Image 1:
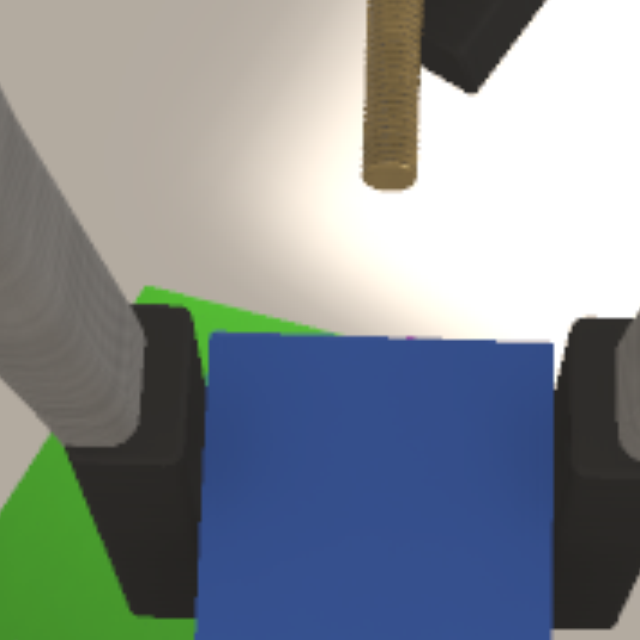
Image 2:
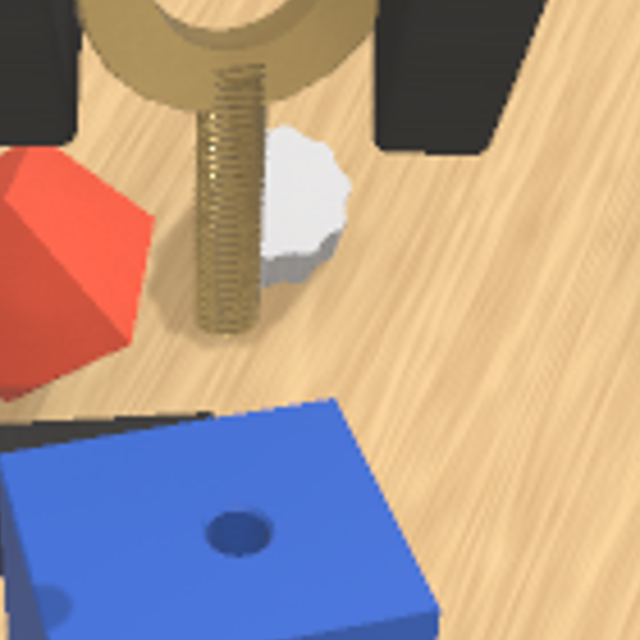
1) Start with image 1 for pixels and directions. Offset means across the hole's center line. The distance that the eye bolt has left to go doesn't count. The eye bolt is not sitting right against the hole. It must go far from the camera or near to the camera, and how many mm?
Far from the camera, by 1.5 mm.
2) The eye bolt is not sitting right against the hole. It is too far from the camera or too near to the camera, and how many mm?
Too near to the camera, by 1.5 mm.
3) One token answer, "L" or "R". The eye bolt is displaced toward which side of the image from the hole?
L
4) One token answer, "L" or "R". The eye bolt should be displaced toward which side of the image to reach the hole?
R
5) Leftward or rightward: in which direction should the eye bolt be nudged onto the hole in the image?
Rightward
